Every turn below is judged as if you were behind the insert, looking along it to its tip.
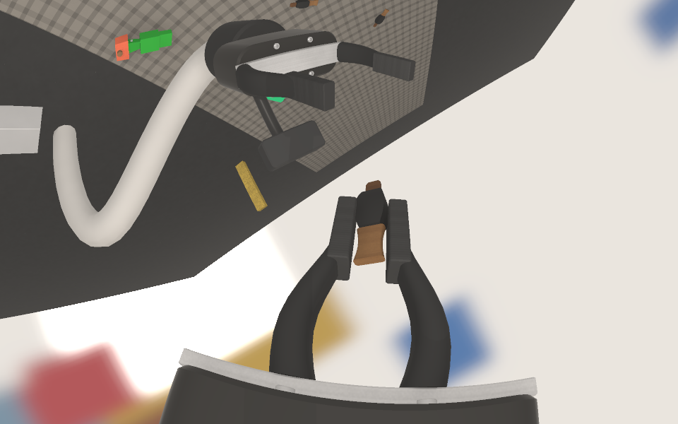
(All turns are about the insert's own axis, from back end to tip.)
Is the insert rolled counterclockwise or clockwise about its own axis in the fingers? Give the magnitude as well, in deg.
Counterclockwise, 20.2°
